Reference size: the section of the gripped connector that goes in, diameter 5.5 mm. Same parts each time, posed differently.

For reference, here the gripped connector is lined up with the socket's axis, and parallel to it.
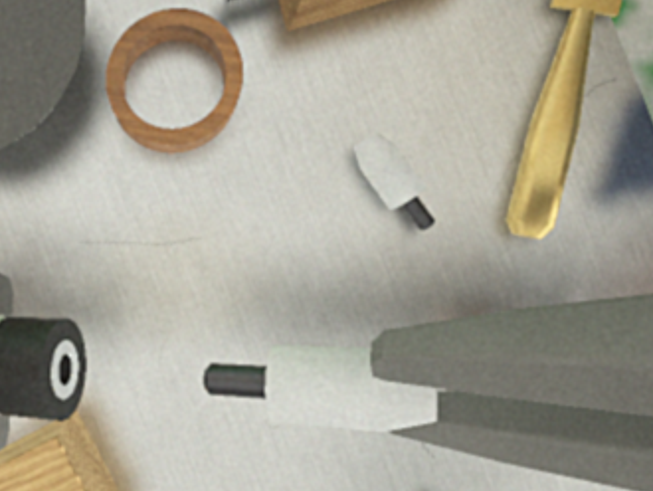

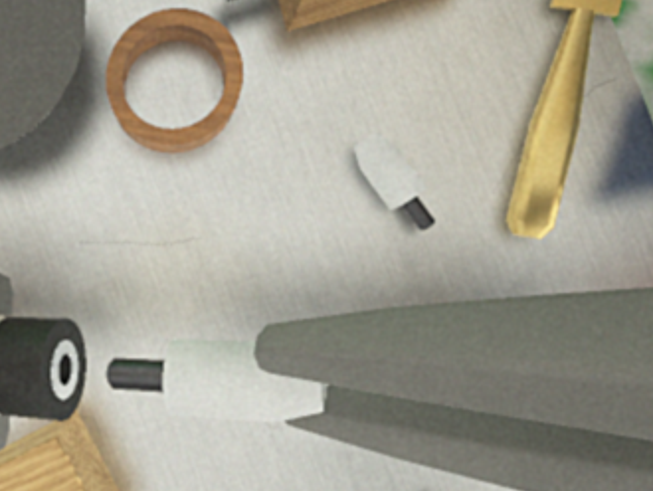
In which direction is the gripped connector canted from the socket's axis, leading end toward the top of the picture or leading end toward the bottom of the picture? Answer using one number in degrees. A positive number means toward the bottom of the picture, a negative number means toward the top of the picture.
1
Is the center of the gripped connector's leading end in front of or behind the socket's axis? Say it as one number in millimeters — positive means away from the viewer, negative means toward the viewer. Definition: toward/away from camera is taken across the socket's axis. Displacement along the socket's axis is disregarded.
-5.5
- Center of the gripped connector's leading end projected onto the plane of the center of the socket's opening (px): (51,369)
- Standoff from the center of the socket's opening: 11.2 mm

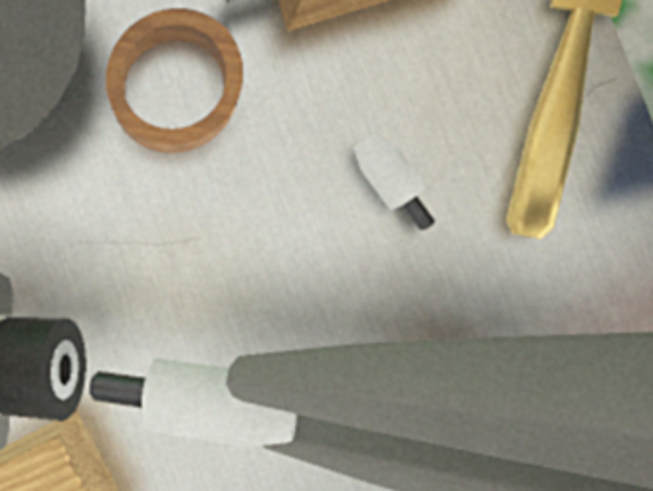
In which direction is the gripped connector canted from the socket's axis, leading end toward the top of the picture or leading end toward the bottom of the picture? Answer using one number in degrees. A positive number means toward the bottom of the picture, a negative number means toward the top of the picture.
-4
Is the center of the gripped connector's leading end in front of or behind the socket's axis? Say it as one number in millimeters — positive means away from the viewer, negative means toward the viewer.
-1.8
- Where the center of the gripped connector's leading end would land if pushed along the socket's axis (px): (59,382)
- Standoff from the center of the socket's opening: 6.6 mm

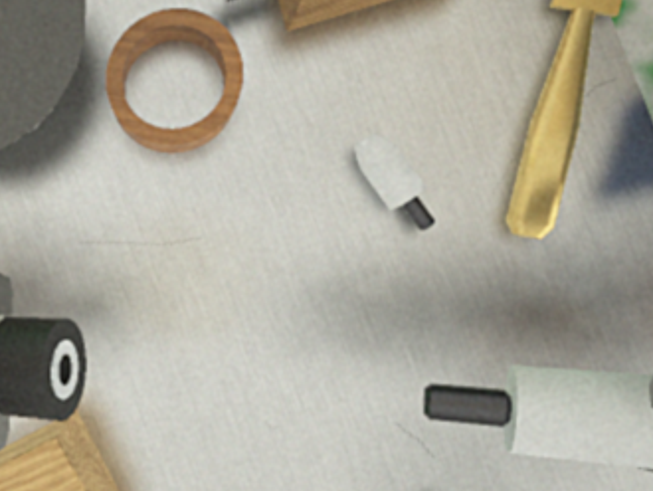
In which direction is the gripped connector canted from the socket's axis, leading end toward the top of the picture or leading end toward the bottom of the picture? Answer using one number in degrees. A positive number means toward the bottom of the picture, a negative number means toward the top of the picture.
-1
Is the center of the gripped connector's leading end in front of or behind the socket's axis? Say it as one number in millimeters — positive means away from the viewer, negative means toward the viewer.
0.9
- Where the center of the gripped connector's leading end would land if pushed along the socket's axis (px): (66,376)
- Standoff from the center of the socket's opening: 58.8 mm

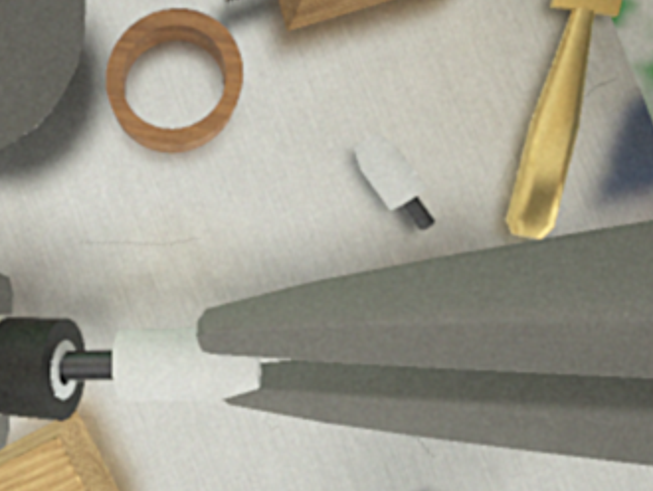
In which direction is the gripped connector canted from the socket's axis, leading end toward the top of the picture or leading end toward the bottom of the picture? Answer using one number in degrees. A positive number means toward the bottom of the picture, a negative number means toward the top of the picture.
4
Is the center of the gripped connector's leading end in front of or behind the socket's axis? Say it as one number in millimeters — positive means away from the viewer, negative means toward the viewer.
-1.6
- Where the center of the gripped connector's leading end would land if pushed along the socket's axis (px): (61,365)
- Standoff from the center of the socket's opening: 0.4 mm

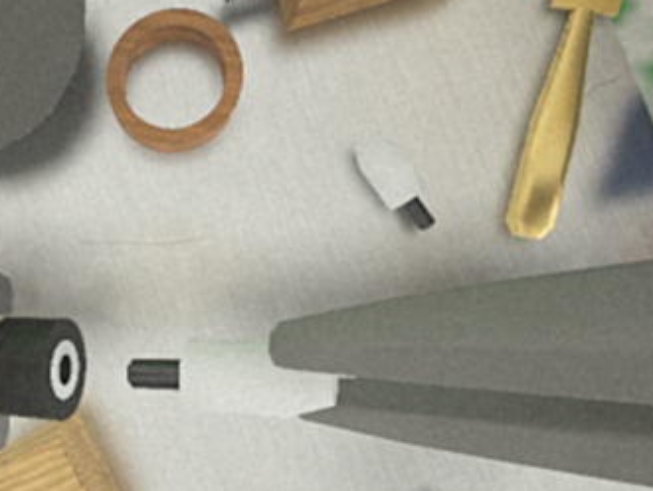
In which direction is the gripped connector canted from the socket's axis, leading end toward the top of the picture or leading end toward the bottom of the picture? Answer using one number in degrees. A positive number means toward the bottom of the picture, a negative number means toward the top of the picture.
2
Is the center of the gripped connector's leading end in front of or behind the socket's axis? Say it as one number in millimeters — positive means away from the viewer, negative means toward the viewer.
1.8
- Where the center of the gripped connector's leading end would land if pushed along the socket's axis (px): (69,369)
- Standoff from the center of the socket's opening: 12.0 mm

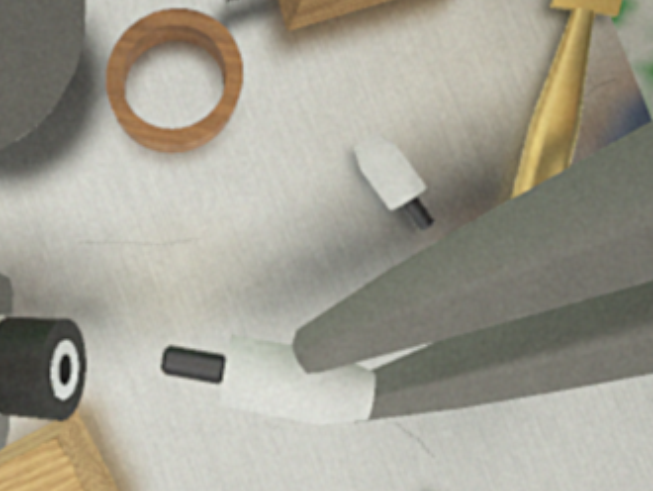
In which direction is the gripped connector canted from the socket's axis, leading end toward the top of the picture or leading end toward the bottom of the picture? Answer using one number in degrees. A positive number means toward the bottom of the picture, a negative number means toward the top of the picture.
-7
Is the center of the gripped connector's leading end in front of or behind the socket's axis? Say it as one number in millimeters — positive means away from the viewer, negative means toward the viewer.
3.0
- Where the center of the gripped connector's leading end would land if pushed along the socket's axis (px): (72,354)
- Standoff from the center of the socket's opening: 17.6 mm

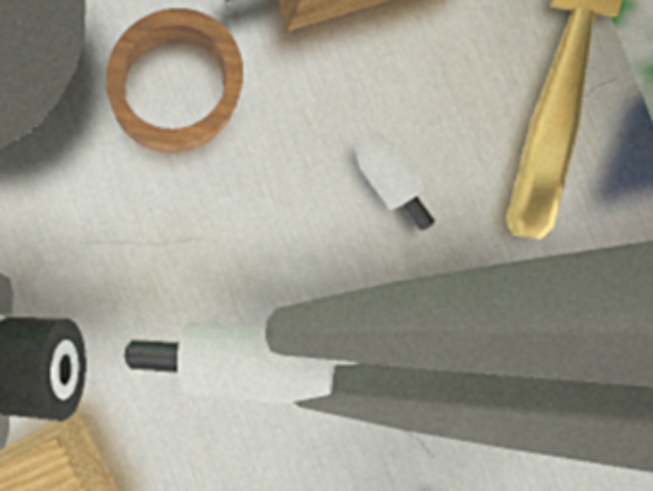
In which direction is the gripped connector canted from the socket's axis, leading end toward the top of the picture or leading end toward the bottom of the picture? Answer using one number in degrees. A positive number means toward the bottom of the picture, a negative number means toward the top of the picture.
-1
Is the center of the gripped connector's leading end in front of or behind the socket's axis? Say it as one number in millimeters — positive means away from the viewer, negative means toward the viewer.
2.0
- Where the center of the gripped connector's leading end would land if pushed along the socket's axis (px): (70,351)
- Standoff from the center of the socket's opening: 11.3 mm
